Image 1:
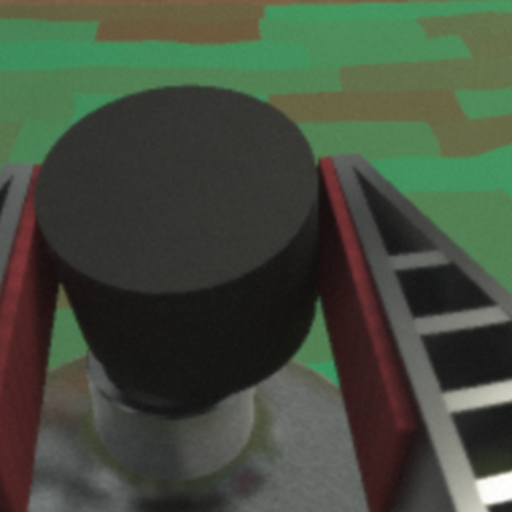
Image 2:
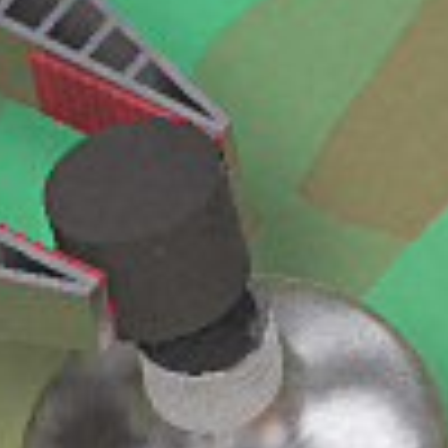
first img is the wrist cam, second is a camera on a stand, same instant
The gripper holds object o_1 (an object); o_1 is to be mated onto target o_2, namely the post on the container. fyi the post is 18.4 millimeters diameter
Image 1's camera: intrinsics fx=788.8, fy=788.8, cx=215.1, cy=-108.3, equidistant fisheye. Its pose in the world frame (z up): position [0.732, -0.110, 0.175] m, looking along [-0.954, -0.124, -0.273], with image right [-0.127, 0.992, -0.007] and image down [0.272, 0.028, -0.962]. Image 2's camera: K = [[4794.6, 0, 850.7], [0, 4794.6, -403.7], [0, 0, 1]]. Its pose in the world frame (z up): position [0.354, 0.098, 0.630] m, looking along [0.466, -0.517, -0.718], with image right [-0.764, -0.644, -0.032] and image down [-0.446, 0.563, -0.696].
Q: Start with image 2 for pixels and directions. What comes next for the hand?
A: Tilt the object's top 3.6° right and 11.3° closer to the camera, pivoting on its leading end. Shift the object 3.8 mm right. Then push it straight on.
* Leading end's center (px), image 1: (196, 298)
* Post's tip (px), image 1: (170, 353)
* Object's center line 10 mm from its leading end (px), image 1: (185, 238)
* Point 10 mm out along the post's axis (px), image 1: (166, 291)
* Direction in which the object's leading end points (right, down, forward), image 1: [0.09, 0.89, 0.45]
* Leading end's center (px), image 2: (164, 280)
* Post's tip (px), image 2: (202, 320)
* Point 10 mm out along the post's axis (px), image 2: (192, 275)
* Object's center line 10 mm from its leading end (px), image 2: (146, 225)
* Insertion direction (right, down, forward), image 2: [0.03, 0.70, 0.72]
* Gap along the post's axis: 11.1 mm
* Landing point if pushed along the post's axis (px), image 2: (175, 330)
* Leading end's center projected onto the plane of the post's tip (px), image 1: (199, 367)
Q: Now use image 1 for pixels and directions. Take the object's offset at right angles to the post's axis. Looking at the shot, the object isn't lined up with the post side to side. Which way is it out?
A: Right
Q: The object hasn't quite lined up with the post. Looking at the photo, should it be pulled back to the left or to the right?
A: It should be pulled back to the left.
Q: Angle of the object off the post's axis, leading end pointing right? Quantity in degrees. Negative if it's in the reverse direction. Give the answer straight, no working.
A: 5.4
